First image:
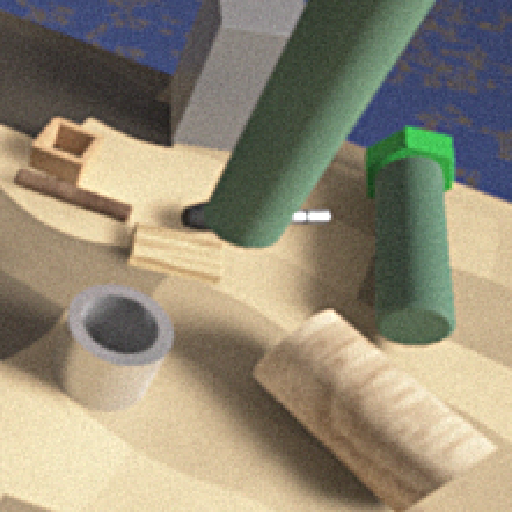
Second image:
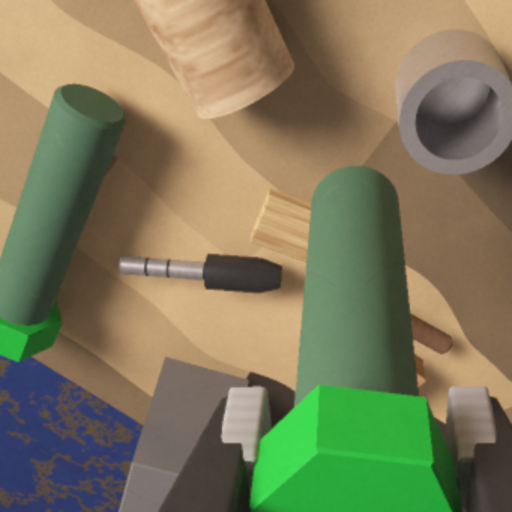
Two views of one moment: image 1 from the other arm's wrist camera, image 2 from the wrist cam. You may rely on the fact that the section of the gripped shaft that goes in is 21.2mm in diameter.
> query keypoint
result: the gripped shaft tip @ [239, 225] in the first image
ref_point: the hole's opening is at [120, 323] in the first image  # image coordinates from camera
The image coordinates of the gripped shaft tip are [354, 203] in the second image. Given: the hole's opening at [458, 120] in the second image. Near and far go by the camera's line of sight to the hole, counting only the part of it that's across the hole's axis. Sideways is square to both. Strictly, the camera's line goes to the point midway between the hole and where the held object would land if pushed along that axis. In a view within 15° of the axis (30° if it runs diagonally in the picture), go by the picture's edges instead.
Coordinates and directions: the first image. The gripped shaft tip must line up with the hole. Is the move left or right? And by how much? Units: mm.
Left, 16.5 mm

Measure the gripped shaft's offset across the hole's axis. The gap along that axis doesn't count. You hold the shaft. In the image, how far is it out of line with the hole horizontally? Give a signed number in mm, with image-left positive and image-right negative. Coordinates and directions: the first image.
-16.5 mm

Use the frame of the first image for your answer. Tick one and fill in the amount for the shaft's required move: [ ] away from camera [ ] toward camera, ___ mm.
Toward camera, 23.2 mm

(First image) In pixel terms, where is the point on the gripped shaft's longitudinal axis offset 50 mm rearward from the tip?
[331, 65]

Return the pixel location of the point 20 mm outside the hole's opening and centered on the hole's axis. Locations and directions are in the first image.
[140, 280]

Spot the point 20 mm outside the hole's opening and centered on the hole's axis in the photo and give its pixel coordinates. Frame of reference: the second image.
[466, 151]

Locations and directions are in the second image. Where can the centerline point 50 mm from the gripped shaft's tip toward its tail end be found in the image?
[356, 328]

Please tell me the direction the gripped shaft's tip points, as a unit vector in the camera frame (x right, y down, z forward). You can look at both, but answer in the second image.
[0.05, -0.62, 0.78]

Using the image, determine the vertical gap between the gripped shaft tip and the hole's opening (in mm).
32.3 mm

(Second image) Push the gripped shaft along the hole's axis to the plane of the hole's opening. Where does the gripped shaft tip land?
[355, 147]

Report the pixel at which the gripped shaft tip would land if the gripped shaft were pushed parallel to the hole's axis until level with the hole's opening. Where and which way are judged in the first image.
[197, 298]
